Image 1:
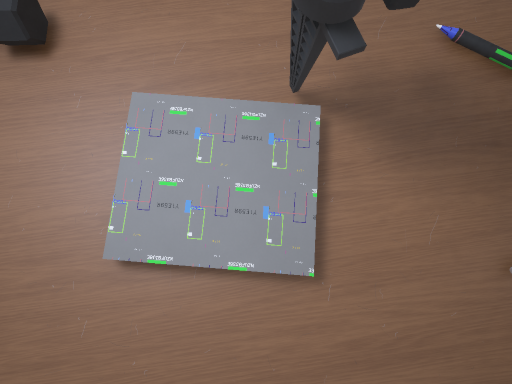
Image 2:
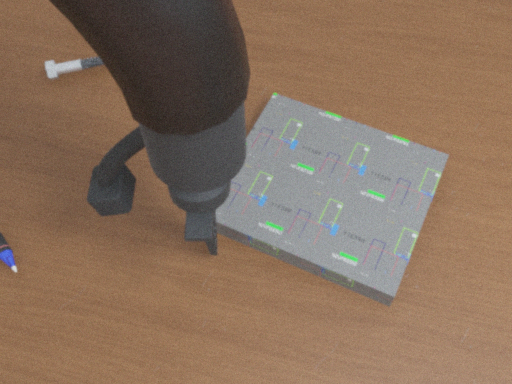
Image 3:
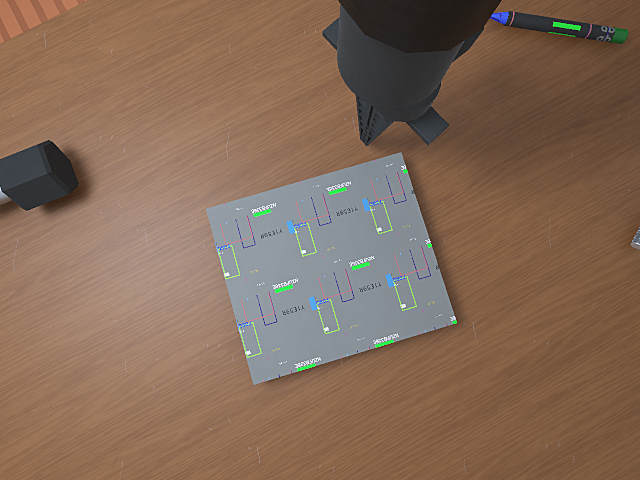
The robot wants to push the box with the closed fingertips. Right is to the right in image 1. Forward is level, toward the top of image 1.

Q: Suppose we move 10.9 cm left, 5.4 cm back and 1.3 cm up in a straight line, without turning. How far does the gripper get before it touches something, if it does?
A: About 3.1 cm
